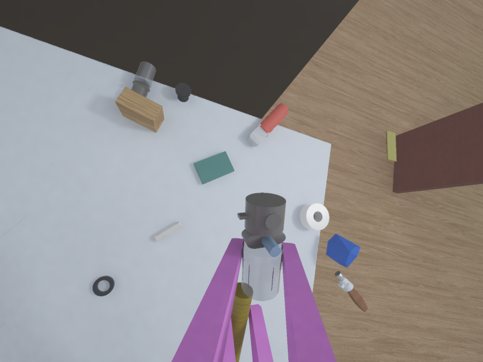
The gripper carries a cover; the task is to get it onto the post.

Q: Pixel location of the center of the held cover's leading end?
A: [260, 286]
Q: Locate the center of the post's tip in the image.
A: [242, 290]
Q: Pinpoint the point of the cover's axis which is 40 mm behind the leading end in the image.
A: [264, 216]
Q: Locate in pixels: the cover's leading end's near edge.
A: [257, 301]
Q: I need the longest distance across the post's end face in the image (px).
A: 22 px
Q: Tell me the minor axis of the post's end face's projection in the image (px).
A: 16 px
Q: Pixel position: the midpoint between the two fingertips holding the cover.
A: [262, 243]
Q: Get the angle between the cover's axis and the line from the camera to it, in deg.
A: 48.3°
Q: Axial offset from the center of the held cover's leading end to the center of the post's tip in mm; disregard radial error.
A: 7 mm
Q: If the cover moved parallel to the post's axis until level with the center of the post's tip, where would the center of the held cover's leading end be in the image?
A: [257, 296]
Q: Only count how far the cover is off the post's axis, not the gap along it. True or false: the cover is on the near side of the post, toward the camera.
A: True
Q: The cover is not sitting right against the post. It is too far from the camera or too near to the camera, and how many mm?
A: Too near to the camera, by 2 mm.
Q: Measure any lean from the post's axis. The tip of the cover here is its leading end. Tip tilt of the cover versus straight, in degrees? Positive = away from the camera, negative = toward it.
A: +2.2°
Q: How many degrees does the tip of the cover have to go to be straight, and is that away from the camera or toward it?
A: 2.2°, toward the camera
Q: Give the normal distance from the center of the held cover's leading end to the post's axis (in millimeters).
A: 9 mm
